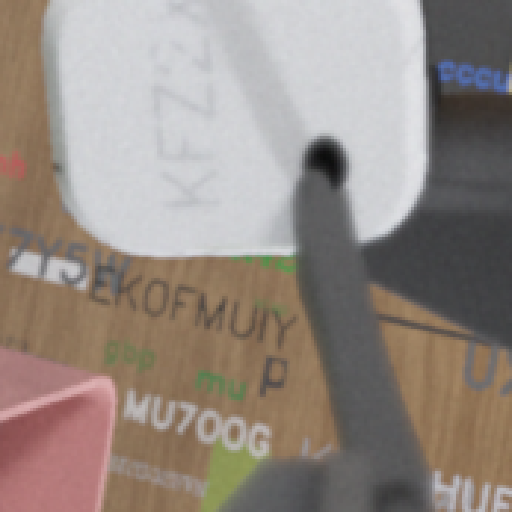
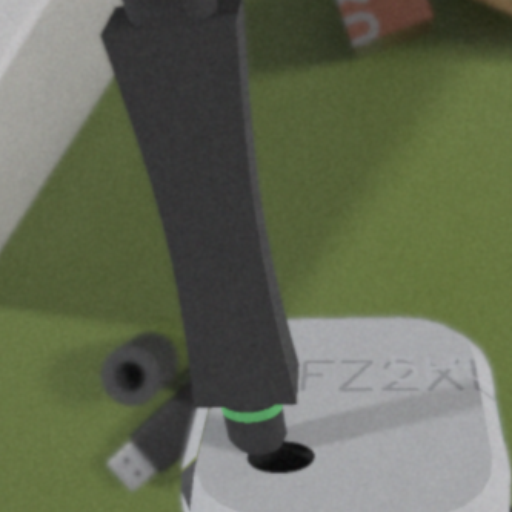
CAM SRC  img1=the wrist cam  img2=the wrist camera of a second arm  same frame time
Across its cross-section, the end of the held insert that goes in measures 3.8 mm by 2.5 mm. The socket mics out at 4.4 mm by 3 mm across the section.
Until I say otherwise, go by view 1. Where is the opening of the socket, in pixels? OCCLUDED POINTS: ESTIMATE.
[325, 166]
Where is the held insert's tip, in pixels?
[310, 190]
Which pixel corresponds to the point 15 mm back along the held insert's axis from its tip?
[348, 340]
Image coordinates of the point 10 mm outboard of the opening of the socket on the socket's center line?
[325, 256]
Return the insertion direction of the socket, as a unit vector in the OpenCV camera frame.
[0.00, -0.33, 0.94]
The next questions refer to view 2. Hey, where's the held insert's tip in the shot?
[259, 443]
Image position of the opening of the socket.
[280, 457]
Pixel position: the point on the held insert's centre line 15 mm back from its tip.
[222, 262]
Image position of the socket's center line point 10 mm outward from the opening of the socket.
[267, 326]
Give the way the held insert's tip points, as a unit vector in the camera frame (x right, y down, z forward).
[0.13, 0.82, 0.56]
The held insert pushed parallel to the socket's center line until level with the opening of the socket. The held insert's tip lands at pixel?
[259, 446]
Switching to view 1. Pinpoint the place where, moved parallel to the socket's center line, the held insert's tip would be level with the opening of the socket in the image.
[310, 188]
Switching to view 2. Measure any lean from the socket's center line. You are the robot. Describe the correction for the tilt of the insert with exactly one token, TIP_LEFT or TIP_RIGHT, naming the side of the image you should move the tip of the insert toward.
TIP_LEFT
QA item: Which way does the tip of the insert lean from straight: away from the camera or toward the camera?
The tip leans 8° away from the camera.
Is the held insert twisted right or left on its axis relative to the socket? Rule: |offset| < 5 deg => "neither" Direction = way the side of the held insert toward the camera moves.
neither
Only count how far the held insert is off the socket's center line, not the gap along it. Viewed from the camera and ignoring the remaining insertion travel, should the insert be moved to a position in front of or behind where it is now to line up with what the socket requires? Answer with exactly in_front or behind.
in_front
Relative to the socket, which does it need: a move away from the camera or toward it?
toward
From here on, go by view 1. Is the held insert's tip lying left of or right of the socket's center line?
left
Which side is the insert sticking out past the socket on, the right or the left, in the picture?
left
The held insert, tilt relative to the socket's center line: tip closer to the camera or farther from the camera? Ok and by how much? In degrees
1 deg closer
